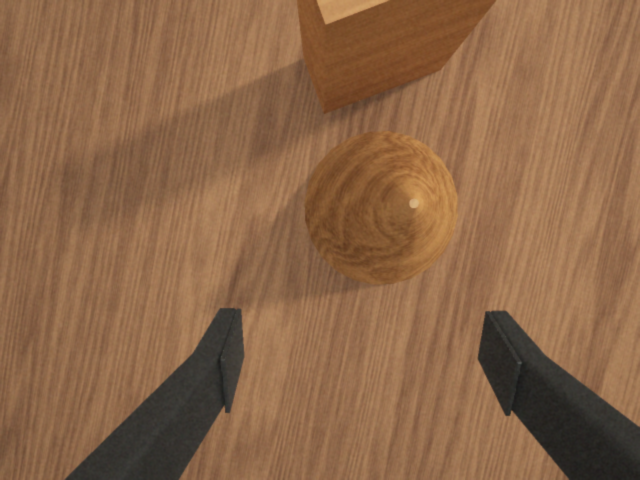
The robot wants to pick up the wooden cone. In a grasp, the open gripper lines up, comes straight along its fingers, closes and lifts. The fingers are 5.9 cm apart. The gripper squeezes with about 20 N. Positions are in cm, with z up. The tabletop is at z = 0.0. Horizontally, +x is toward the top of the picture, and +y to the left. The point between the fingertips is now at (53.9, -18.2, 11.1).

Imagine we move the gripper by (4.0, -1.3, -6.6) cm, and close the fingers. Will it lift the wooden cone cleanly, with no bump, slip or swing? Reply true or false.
true
